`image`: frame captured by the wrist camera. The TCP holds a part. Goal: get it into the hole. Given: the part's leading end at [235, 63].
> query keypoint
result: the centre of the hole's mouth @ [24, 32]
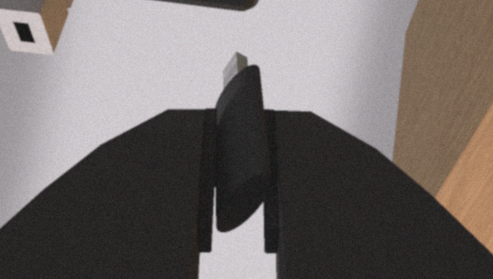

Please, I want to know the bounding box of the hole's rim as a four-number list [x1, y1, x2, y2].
[12, 21, 35, 43]

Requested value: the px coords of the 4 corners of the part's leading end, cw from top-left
[236, 50], [247, 56], [233, 75], [222, 70]

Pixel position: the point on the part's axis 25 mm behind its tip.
[241, 178]

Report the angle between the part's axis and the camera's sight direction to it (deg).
32°

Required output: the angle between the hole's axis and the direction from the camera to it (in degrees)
53°

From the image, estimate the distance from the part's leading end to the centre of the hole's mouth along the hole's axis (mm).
2.8 mm

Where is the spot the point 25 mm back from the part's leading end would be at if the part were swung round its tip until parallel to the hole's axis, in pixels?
[203, 217]

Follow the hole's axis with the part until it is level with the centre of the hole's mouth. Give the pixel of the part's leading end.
[238, 48]

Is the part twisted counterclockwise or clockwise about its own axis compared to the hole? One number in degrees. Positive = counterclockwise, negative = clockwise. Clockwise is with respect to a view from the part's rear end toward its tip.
-31

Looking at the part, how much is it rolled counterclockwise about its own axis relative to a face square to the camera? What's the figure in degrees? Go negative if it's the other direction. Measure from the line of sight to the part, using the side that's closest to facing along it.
-34

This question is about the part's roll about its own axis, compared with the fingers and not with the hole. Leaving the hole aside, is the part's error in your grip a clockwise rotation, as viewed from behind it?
Yes

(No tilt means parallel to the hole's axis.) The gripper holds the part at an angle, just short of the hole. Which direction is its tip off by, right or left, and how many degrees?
Left, 4 degrees

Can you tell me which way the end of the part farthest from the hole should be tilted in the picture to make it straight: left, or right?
Left

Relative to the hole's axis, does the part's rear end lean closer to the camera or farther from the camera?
Closer

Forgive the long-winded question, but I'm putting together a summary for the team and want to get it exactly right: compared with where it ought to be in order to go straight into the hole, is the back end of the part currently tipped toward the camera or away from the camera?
Toward

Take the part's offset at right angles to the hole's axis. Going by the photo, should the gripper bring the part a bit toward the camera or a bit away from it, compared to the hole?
A bit away from the camera, 12.3 mm.
